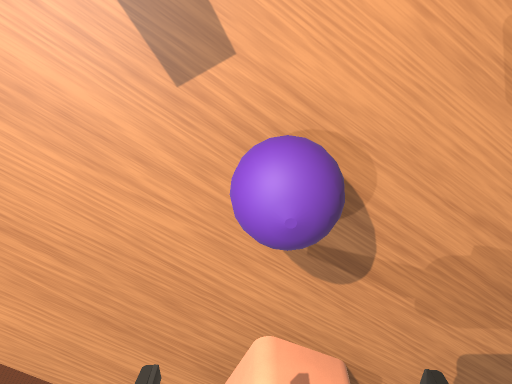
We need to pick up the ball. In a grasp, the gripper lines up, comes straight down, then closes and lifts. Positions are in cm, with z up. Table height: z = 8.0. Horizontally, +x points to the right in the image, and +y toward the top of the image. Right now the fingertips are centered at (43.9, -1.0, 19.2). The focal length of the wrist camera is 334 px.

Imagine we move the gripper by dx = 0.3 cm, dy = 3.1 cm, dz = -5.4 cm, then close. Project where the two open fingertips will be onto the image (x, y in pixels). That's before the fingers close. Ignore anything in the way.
(190, 221) and (394, 222)

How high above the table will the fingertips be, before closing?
5.7 cm

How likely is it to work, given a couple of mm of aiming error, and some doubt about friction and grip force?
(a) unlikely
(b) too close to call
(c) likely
a

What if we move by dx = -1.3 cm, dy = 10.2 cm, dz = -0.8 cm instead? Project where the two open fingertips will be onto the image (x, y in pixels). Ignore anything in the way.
(67, 79) and (449, 79)

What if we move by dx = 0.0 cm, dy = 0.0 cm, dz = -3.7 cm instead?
(182, 297) and (388, 300)
